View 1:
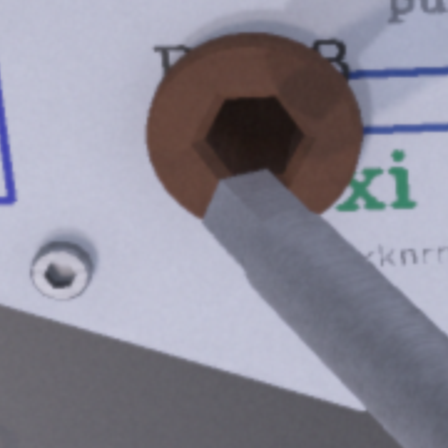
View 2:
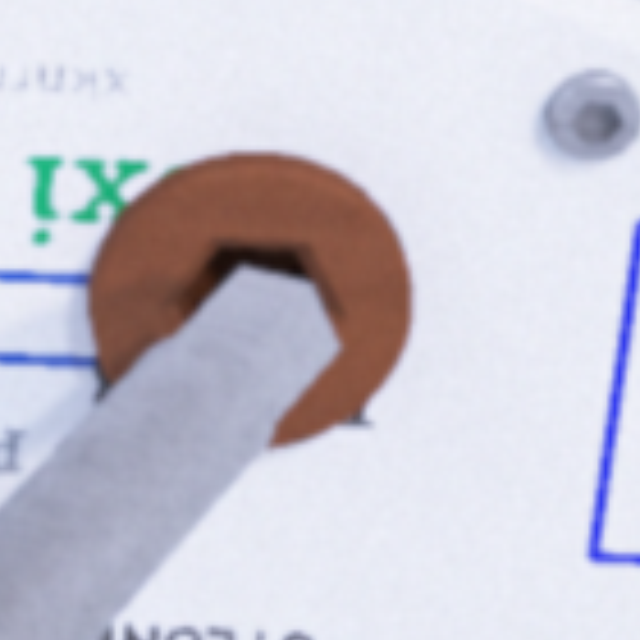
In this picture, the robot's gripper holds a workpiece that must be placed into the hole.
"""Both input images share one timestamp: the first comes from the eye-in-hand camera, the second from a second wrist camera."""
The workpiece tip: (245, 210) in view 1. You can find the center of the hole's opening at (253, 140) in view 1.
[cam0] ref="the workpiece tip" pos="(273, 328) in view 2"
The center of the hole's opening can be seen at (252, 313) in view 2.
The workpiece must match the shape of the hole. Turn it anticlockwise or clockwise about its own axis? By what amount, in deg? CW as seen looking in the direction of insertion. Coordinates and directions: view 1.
0°
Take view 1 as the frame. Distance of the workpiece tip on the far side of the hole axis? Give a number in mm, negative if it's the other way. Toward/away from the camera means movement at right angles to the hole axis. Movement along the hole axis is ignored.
3
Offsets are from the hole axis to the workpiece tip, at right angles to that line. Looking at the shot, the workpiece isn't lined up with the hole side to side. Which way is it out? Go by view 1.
Right
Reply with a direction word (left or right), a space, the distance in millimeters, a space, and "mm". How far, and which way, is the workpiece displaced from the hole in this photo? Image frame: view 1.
right 1 mm
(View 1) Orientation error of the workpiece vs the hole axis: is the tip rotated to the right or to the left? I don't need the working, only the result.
left
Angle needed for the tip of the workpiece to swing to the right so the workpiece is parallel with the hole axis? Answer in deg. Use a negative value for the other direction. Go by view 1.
24
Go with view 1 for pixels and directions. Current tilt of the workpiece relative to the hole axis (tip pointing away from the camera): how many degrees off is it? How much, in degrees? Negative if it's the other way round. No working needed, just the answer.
10
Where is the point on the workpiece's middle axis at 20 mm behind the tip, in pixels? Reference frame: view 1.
(340, 305)
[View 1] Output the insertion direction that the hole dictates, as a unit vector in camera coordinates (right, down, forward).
[-0.11, -0.38, 0.92]
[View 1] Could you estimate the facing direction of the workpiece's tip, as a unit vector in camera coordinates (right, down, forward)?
[-0.54, -0.31, 0.79]
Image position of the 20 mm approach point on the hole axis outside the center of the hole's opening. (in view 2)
(295, 488)
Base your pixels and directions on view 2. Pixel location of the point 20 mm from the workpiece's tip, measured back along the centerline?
(127, 486)
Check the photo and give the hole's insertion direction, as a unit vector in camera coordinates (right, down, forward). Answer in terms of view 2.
[0.11, -0.40, 0.91]
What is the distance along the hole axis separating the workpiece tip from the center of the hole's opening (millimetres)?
7 mm
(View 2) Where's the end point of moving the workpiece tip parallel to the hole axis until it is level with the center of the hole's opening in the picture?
(257, 267)
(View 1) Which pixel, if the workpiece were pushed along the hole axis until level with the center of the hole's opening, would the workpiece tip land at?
(255, 171)
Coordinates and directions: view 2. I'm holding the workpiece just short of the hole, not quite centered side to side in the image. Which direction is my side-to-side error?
Rightward.
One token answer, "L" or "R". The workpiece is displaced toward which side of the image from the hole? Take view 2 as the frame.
R
